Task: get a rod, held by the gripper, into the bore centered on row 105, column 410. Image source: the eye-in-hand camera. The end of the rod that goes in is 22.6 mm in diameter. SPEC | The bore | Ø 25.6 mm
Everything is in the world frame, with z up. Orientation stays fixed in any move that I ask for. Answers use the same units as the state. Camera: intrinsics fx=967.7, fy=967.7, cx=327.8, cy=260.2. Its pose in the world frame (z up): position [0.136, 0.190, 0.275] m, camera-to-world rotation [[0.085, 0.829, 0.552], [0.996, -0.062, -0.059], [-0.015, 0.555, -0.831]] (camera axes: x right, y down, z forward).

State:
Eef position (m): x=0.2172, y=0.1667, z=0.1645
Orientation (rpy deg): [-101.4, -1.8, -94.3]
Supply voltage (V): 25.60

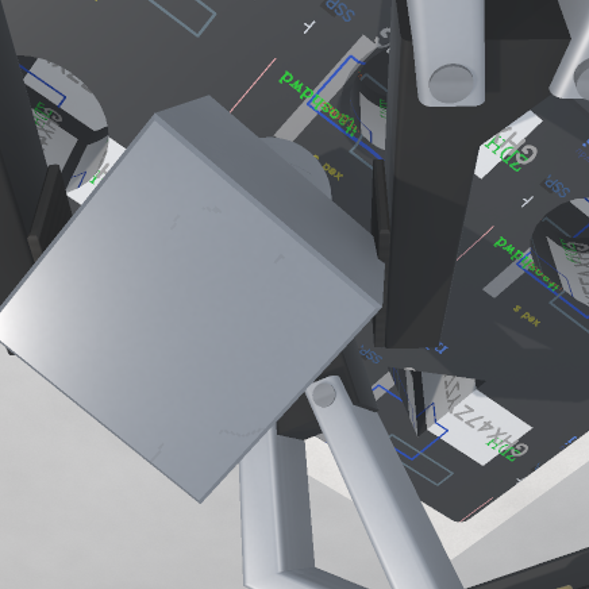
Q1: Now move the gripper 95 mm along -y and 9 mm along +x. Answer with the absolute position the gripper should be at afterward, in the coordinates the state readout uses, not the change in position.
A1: x=0.2262, y=0.0717, z=0.1645
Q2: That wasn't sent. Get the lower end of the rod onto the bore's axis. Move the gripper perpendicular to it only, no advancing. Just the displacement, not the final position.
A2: x=-0.0011, y=0.0277, z=0.0000
